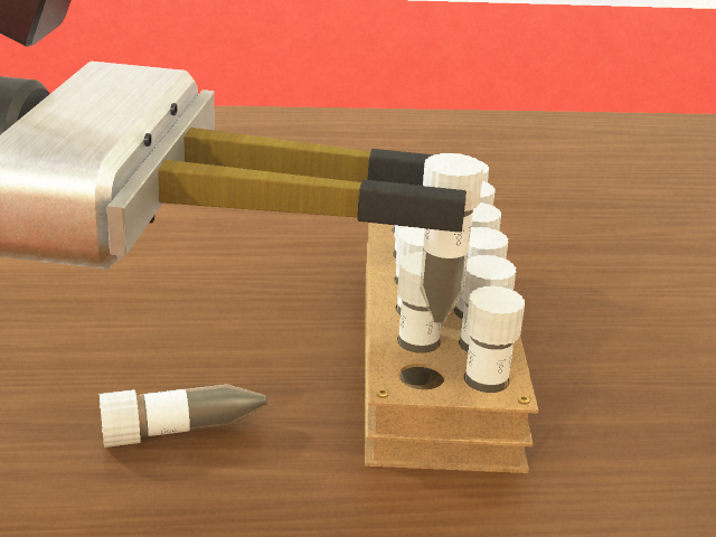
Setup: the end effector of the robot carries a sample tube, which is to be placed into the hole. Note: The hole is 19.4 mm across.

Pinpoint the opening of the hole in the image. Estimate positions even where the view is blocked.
[421, 376]

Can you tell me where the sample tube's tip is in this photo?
[438, 322]

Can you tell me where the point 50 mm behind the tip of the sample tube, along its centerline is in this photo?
[449, 211]

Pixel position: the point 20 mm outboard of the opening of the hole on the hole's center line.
[425, 336]

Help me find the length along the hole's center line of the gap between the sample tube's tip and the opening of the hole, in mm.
26.1 mm

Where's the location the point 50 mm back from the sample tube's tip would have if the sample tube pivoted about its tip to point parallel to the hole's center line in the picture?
[449, 211]

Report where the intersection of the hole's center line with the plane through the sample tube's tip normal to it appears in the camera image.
[426, 323]

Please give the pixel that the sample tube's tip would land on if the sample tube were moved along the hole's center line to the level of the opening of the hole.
[433, 374]

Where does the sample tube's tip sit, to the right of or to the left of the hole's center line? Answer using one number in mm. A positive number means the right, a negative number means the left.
+4.7

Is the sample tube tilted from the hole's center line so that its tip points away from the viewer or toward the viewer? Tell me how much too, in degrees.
0°

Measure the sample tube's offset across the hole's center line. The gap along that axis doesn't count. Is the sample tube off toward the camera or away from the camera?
away from the camera

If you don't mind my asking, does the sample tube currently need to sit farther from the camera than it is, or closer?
closer

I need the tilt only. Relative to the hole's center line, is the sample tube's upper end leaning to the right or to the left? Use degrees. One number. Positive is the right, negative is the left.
0

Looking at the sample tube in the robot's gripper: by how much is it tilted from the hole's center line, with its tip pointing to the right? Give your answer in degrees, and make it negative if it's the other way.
0

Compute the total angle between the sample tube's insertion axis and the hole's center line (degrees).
0°
